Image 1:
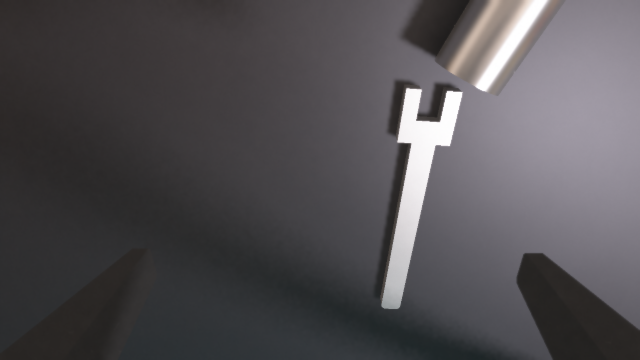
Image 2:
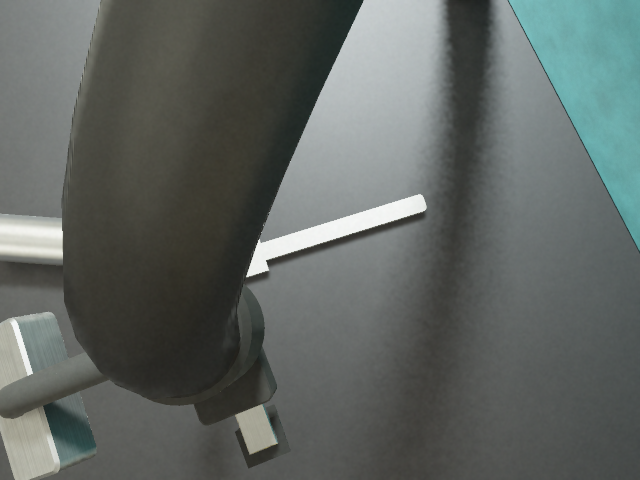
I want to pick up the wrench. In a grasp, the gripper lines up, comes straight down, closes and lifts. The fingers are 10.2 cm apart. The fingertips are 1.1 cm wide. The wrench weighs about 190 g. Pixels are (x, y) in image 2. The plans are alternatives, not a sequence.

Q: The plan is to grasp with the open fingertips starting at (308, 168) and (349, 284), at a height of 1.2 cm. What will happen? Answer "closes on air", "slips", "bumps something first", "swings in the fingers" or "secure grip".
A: closes on air

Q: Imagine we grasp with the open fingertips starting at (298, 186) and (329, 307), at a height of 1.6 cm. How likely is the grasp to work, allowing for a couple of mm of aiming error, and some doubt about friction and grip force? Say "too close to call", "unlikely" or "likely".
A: unlikely

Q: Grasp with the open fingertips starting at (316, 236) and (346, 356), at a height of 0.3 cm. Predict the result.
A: A finger hits the wrench on the way in.
